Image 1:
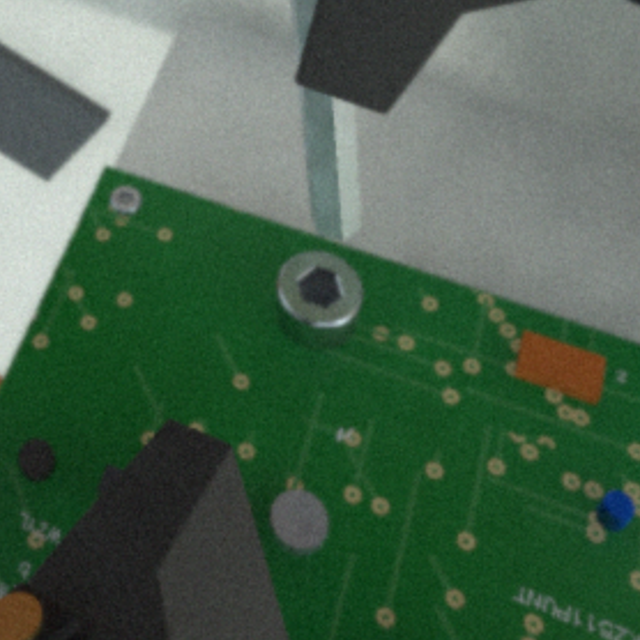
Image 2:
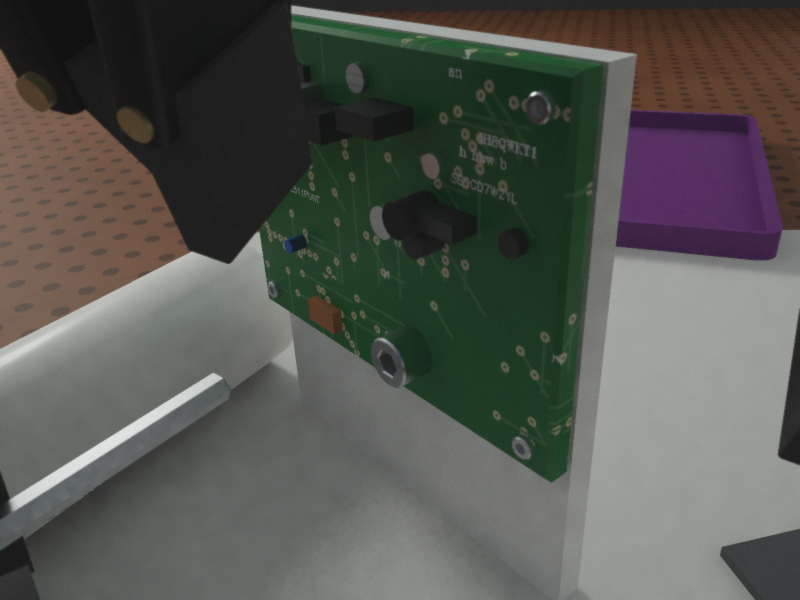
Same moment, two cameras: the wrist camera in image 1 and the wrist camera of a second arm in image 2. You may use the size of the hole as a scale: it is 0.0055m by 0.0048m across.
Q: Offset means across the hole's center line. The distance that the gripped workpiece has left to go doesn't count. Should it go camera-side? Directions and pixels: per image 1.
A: No.
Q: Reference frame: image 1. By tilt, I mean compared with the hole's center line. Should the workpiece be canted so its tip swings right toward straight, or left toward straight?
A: Left
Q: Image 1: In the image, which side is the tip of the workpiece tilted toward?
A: Right
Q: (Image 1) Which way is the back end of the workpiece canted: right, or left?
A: It's canted left.
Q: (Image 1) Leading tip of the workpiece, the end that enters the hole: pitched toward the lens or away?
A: Toward the lens
